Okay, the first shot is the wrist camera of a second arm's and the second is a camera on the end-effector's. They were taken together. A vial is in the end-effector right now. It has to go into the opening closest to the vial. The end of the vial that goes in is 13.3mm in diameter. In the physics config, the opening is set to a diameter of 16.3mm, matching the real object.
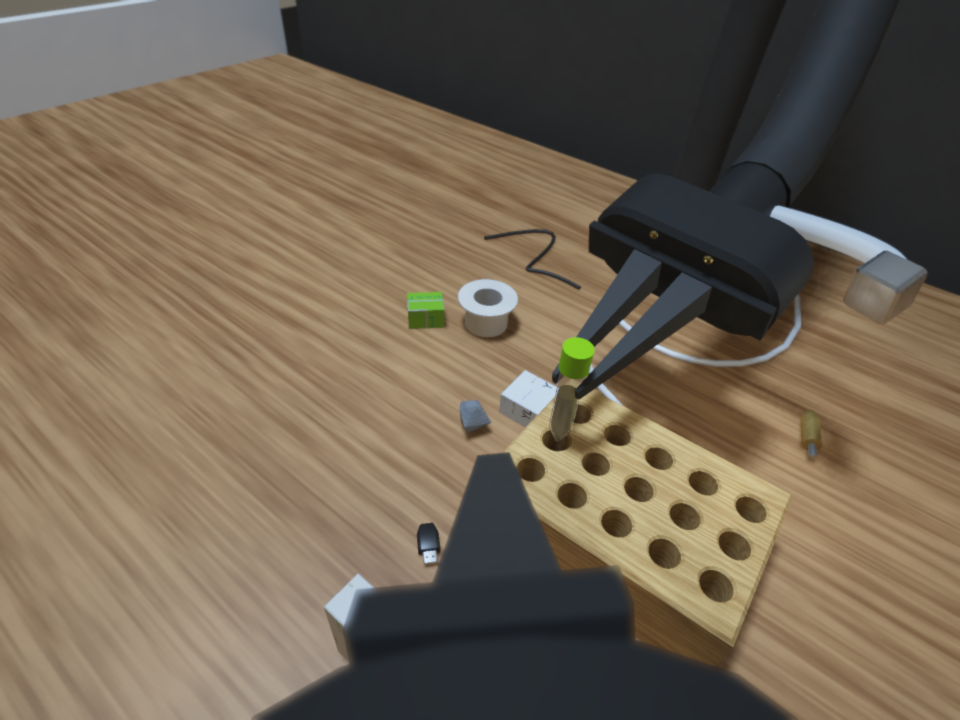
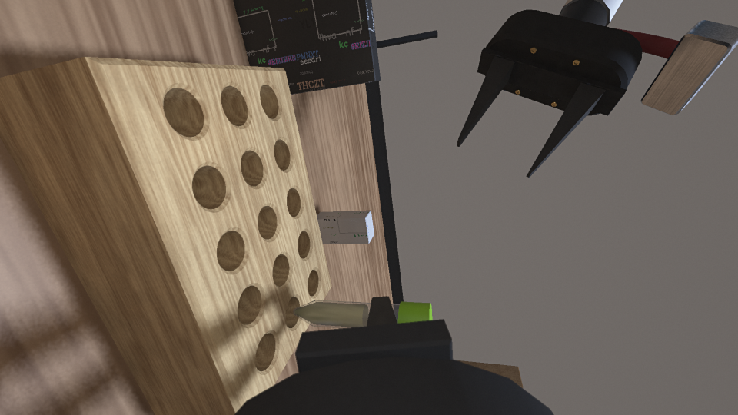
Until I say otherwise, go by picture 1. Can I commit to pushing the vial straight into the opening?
Yes. It's lined up and straight, so push it straight in.
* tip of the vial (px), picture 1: (557, 439)
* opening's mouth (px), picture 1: (556, 438)
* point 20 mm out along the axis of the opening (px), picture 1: (561, 416)
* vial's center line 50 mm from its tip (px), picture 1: (571, 379)
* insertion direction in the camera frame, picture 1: [-0.05, 0.72, 0.69]
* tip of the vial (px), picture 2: (294, 311)
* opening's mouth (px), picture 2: (294, 312)
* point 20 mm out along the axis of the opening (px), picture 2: (328, 314)
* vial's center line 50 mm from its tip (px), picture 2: (384, 317)
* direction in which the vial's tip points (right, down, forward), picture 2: [-0.96, 0.04, 0.28]
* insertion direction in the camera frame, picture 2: [-0.96, 0.04, 0.28]
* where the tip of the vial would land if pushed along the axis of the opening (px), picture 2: (294, 311)
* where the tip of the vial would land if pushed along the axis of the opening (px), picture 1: (557, 439)

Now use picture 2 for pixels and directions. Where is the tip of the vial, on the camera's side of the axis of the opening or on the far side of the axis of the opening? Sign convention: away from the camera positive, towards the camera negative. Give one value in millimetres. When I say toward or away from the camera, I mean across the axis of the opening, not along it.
-1
